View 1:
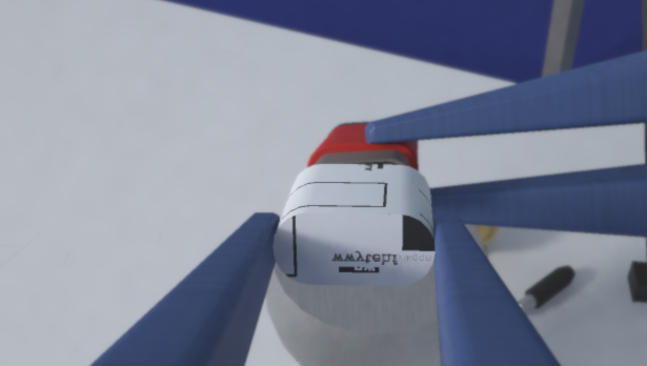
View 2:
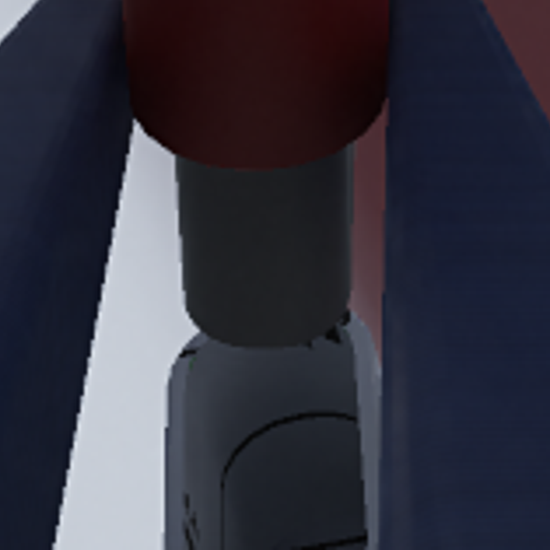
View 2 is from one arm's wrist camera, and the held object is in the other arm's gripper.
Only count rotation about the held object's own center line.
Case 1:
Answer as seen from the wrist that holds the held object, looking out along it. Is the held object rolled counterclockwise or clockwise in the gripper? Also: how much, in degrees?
0°
